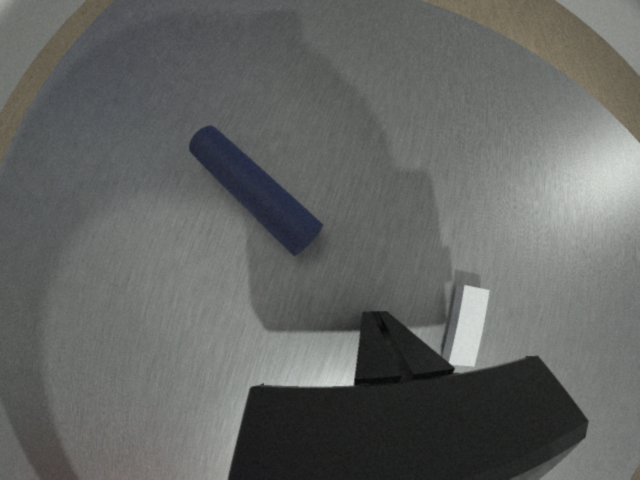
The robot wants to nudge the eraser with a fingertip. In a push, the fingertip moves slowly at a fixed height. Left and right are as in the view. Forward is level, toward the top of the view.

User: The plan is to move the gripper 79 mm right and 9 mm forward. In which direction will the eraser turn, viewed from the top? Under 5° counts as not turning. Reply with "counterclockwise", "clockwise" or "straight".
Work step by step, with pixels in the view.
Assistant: The push goes from [373, 317] to [484, 295].
In the view, it goes mostly right.
The center of mass is at [466, 326].
The push's line passes above the center of mass.
Pushing right, above the center of mass, turns it clockwise.
Answer: clockwise

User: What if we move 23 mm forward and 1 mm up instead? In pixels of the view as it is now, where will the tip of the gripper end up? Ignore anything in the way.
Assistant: [373, 279]
